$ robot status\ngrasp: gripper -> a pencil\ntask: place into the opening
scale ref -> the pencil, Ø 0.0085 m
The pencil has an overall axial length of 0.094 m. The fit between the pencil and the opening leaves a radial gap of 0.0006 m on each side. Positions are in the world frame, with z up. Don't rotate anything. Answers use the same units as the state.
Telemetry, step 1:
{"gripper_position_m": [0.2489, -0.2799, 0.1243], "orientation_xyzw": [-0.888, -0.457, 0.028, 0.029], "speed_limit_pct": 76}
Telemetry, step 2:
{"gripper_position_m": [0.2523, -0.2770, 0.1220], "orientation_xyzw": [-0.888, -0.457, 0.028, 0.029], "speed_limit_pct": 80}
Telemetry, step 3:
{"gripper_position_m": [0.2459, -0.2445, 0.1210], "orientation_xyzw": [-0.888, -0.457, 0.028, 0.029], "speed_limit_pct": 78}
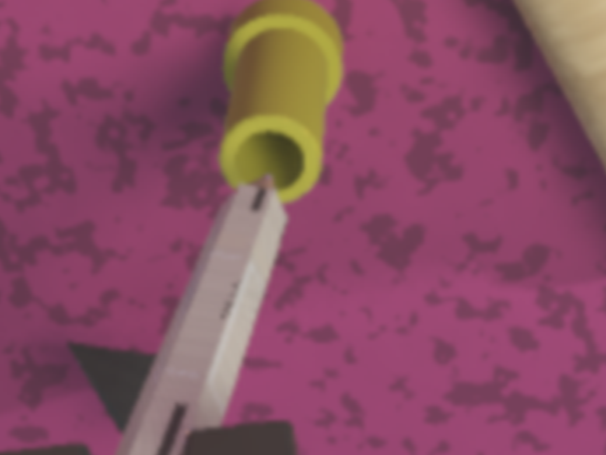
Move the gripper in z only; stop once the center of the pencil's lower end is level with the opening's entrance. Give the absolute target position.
[0.2459, -0.2445, 0.1144]
